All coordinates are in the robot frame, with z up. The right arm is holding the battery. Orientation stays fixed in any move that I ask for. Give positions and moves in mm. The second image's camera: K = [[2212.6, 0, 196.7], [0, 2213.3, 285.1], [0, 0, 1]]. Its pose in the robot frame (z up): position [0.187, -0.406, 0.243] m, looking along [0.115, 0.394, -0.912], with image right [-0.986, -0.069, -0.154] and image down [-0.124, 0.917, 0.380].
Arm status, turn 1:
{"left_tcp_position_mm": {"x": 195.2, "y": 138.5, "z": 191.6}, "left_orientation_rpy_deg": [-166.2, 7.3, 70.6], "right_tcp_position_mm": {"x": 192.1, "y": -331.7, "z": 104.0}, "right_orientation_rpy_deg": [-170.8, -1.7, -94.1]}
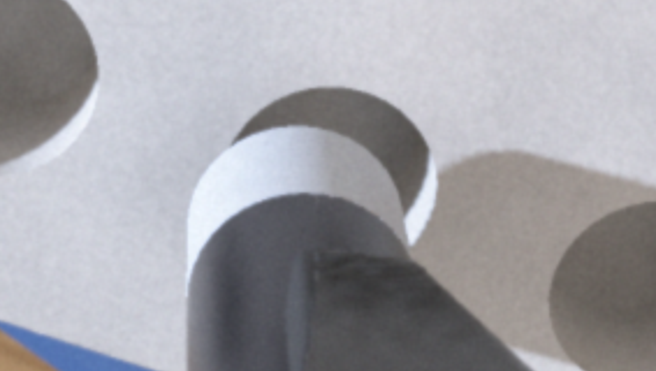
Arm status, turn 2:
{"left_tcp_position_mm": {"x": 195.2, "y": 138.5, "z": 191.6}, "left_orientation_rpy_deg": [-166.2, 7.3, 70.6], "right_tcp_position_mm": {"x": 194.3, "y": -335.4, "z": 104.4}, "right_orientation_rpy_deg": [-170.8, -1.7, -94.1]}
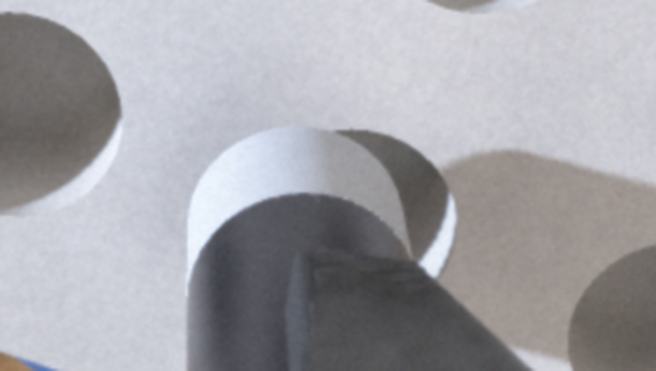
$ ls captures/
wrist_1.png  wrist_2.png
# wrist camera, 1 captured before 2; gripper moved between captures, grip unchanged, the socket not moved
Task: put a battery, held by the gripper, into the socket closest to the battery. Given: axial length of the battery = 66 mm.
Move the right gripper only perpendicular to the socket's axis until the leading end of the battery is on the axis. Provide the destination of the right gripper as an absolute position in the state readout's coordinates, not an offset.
{"x": 189.1, "y": -332.2, "z": 103.6}
